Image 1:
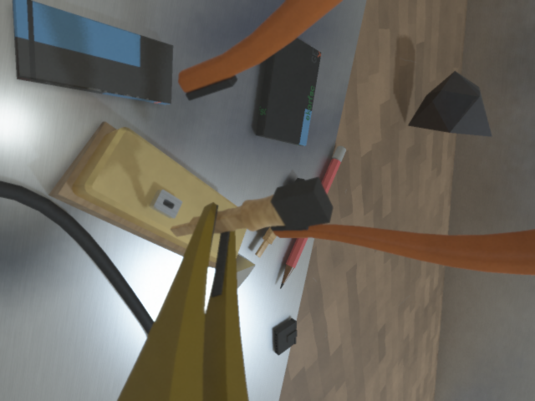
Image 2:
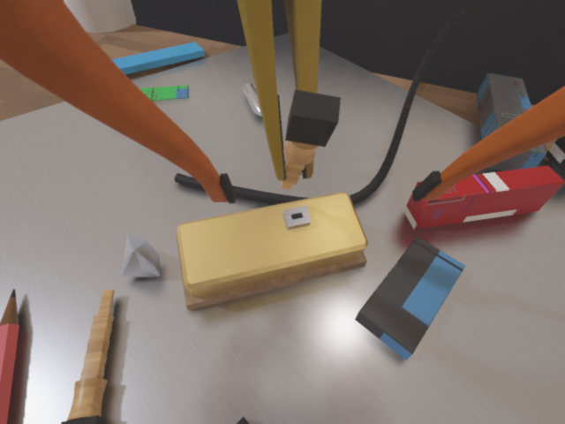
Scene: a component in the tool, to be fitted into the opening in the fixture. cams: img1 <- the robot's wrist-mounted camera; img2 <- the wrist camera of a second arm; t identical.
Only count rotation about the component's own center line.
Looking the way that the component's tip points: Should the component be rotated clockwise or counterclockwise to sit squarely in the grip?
counterclockwise

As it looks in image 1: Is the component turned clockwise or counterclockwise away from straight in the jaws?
clockwise

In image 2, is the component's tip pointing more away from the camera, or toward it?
away

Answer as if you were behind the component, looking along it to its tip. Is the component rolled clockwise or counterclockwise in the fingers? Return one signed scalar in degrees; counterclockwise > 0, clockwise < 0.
-14
